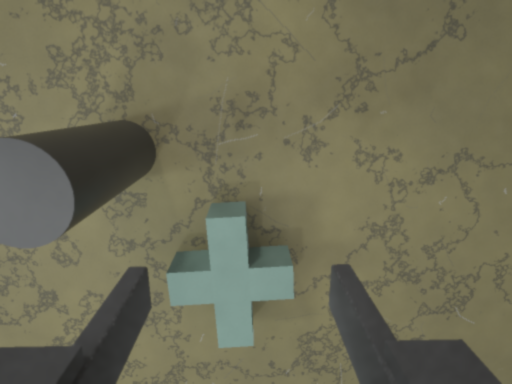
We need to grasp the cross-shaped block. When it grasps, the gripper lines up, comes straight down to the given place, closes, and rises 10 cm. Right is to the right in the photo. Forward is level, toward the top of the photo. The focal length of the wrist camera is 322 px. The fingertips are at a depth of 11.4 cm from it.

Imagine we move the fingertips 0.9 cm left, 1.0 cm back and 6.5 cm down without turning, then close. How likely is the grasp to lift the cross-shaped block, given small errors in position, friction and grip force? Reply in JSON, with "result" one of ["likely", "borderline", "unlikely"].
{"result": "unlikely"}
